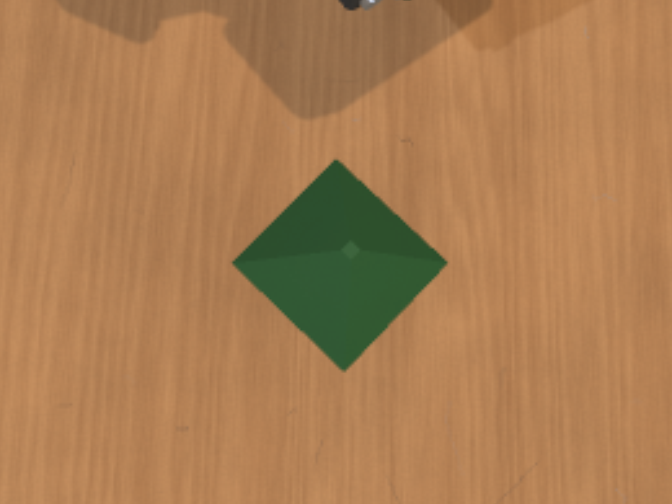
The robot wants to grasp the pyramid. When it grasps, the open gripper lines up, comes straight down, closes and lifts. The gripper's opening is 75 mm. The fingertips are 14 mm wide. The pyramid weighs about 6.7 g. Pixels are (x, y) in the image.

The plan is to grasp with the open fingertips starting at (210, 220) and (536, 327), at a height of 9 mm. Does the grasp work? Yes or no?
No
